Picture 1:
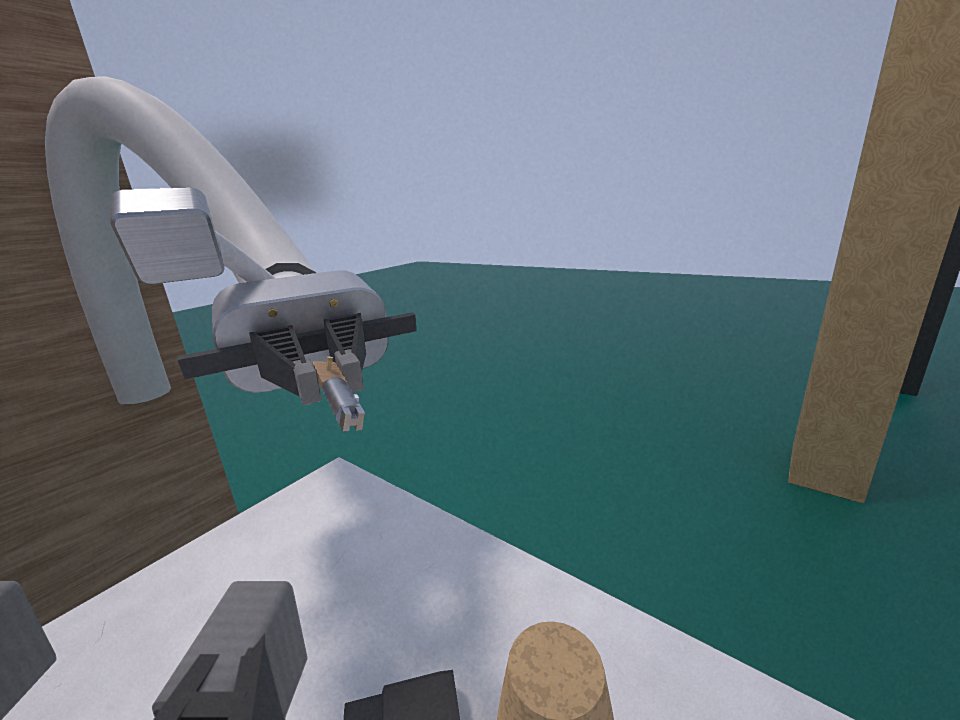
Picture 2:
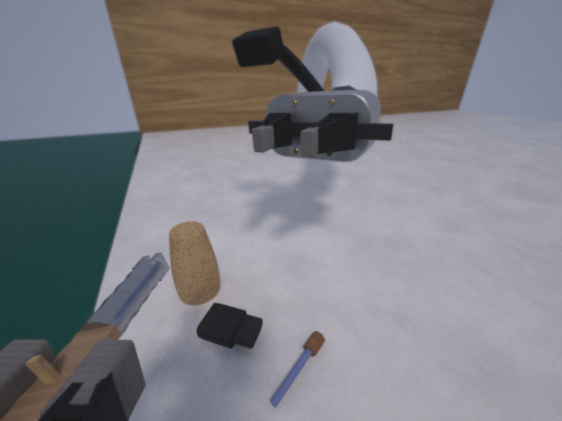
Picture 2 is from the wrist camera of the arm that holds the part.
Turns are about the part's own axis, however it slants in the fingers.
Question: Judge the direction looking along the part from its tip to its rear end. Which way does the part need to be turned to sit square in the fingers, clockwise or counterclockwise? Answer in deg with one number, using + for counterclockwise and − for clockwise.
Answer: 15
